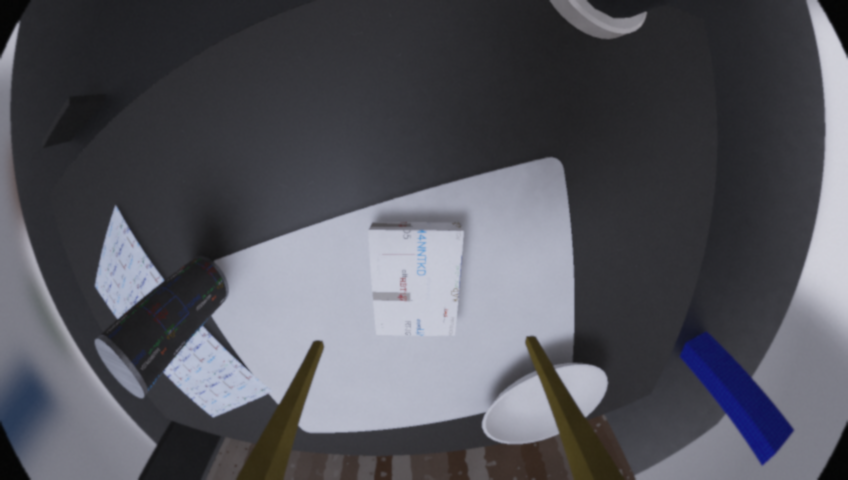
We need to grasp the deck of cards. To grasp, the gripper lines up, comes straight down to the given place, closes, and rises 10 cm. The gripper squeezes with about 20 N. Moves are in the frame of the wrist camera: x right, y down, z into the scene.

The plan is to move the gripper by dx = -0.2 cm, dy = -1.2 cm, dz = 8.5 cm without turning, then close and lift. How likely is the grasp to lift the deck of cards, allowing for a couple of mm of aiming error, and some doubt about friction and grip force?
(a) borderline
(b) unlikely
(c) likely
c

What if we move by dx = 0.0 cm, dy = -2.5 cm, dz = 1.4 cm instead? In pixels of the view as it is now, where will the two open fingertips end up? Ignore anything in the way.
(329, 293) and (519, 289)

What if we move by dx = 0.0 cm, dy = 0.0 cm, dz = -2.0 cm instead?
(310, 357) and (539, 352)
